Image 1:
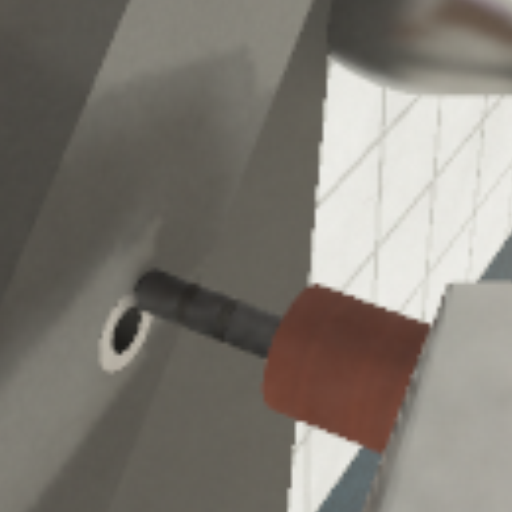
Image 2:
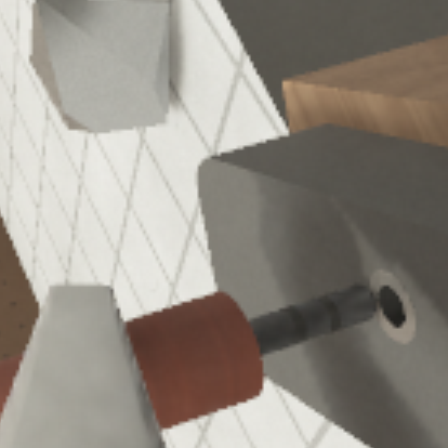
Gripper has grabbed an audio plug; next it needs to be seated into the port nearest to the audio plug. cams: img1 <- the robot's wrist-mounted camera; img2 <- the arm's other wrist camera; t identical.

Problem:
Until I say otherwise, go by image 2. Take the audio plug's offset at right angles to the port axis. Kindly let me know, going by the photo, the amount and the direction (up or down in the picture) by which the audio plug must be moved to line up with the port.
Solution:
Down, 1.2 mm
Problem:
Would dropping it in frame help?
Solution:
Yes
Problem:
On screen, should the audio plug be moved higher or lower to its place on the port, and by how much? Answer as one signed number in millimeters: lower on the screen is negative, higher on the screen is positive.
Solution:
-1.2 mm
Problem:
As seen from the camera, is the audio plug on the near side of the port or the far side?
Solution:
far
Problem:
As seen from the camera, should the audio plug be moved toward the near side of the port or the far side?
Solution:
near
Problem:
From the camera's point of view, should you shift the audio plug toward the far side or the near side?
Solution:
The near side
